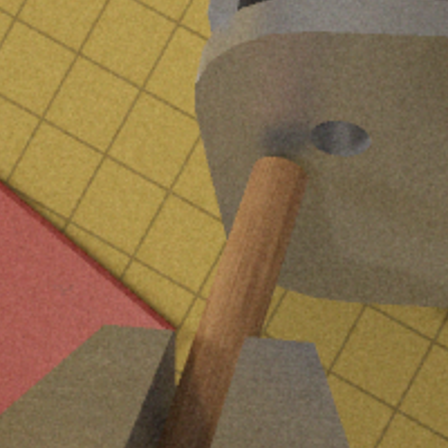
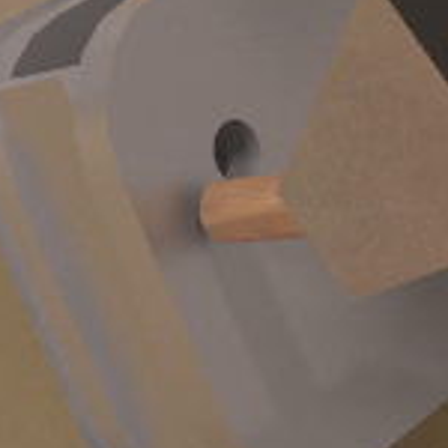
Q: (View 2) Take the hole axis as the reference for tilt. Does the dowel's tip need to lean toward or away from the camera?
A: It needs to lean toward the camera.
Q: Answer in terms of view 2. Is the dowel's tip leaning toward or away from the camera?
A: It's leaning away from the camera.
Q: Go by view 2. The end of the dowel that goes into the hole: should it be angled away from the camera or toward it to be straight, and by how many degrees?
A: Toward the camera, 8°
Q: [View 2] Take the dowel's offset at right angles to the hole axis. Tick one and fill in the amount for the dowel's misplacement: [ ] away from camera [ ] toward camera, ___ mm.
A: Toward camera, 5.0 mm
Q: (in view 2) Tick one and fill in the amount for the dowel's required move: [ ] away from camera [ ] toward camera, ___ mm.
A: Away from camera, 5.0 mm
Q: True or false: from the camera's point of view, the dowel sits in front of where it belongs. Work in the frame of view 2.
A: True
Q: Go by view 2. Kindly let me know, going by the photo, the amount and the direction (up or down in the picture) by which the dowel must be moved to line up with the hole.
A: Up, 5.5 mm
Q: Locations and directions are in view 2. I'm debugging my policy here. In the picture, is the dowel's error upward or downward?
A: Downward
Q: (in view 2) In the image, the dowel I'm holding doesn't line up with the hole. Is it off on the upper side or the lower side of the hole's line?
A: lower
